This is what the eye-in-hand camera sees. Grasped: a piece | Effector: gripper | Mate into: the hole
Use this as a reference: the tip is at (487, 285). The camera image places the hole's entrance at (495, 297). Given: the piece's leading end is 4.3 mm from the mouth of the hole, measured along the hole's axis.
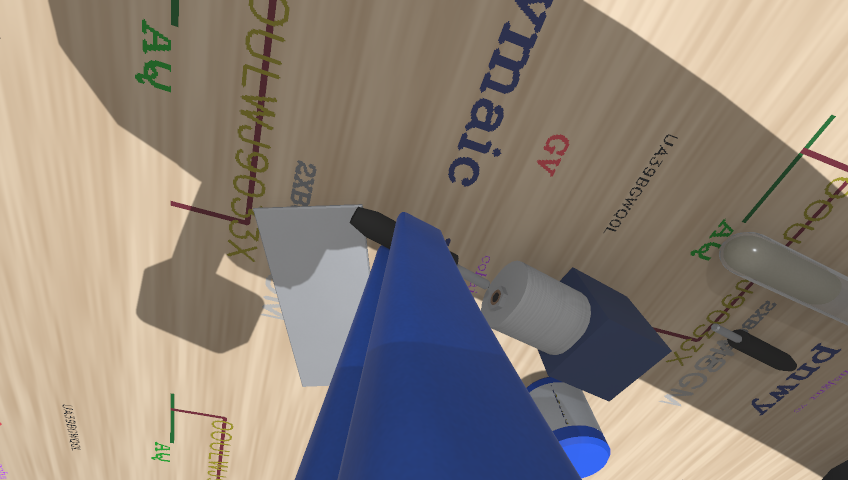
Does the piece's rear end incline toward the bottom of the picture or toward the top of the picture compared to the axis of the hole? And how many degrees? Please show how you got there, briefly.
Tip at (487, 285)
50 mm back along its center line: (378, 227)
If it were straight, that would be at (375, 231)
The difference has a component of 4.5 px toward the top of the picture
At about 2.78 px/mm, that's 4.5 / 2.78 = 1.6 mm
Its rear end leans asin(1.6 / 50) = 2° that way, so its tip points toward the bottom of the picture
Answer: up, 2 deg
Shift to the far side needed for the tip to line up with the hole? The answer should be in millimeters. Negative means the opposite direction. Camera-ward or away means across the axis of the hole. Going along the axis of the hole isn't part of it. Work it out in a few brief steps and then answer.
Tip at (487, 285), hole at (495, 297)
Gap along the axis ≈ 4.3 mm
Pushed straight in, it lands at (496, 289)
Its miss has a component of 2.5 px to the far side
Scale that way ≈ 1.27 px/mm
Offset = 2.5 / 1.27 = 2.0 mm
Answer: -2.0
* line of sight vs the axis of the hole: 60 deg
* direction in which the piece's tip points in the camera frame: [0.84, 0.45, 0.30]
